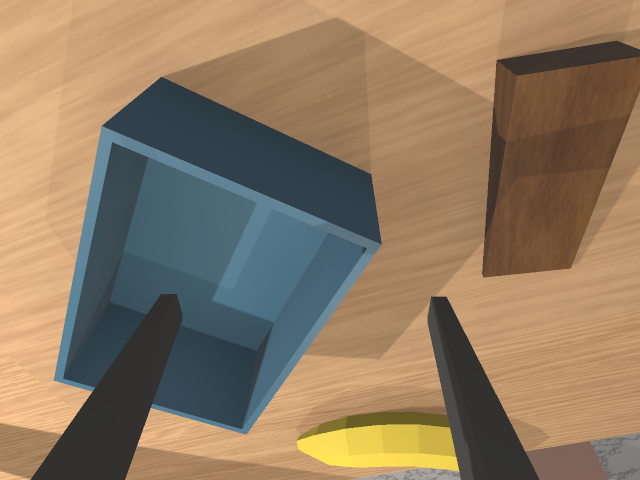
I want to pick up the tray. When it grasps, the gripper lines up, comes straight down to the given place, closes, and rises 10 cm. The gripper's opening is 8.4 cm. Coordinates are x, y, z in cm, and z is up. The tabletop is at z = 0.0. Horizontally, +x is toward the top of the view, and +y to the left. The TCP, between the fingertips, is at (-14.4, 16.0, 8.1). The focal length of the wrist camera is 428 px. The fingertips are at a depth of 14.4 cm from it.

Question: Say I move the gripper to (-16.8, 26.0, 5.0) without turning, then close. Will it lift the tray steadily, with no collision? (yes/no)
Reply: yes

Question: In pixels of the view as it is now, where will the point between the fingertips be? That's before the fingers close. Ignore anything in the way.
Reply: (78, 289)
